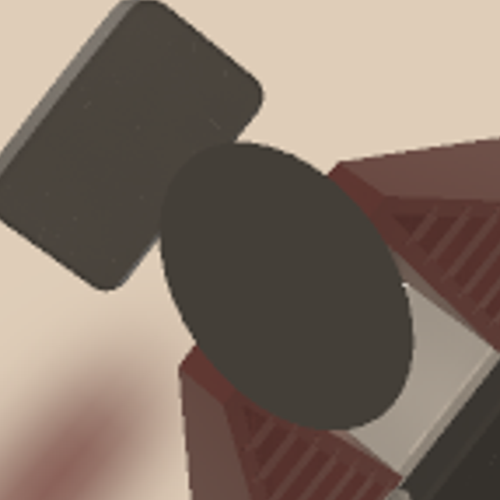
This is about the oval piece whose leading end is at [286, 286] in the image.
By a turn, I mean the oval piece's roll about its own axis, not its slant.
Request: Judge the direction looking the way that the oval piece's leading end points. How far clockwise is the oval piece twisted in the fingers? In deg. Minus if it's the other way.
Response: -17
